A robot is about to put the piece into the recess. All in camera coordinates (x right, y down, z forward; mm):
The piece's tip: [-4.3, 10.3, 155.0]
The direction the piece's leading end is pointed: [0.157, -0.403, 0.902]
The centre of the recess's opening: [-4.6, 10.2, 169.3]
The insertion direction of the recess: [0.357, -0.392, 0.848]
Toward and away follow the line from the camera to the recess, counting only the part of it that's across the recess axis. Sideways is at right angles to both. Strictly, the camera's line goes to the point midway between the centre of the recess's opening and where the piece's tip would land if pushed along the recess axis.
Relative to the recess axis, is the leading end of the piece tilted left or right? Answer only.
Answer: Left

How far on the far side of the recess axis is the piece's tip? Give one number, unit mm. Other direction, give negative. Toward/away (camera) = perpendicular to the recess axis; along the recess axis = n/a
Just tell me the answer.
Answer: -7.7

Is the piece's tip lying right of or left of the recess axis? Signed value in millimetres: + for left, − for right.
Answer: -0.6

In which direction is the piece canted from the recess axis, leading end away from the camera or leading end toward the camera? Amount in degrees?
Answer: Away, 8 degrees
